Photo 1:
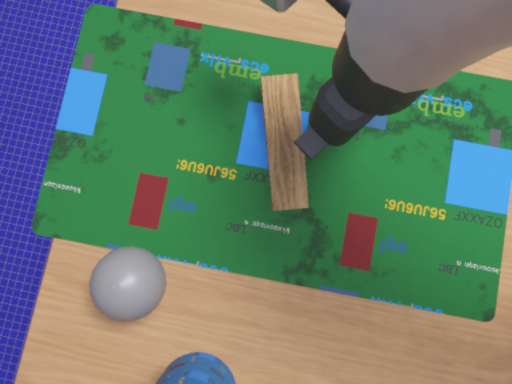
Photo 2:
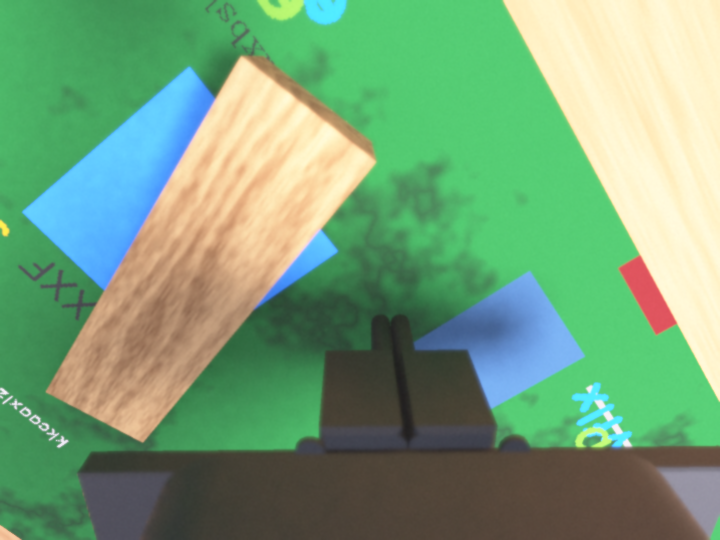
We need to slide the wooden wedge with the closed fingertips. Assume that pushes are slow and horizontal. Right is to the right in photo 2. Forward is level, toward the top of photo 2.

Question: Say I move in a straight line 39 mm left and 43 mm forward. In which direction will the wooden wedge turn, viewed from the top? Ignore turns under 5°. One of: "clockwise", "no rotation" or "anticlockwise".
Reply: anticlockwise
